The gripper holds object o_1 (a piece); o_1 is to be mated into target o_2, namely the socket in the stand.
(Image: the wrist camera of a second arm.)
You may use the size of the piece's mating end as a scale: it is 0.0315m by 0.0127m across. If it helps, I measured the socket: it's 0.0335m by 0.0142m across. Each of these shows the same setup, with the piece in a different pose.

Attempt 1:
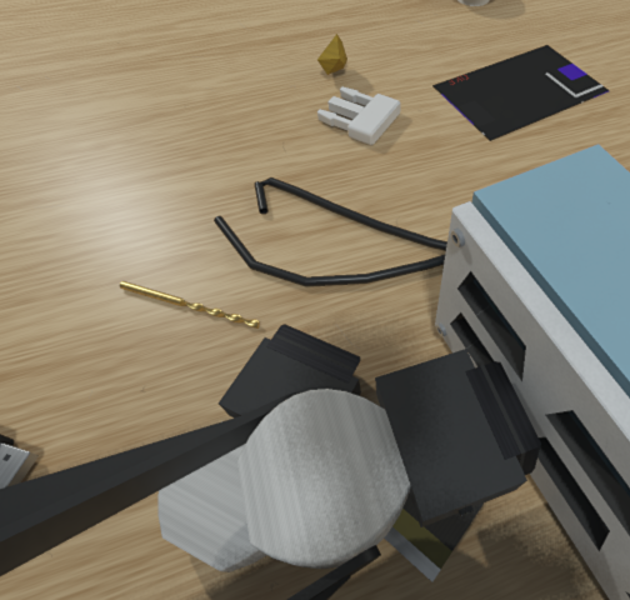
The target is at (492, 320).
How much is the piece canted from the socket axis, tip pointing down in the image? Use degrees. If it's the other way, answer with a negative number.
8
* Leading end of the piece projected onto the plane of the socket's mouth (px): (525, 402)

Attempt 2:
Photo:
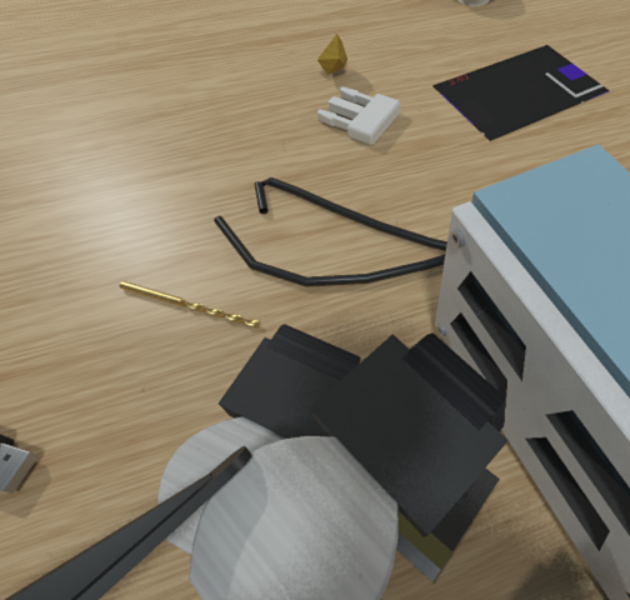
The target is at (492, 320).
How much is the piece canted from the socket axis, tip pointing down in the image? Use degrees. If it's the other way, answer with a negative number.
-17
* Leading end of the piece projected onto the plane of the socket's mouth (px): (511, 348)
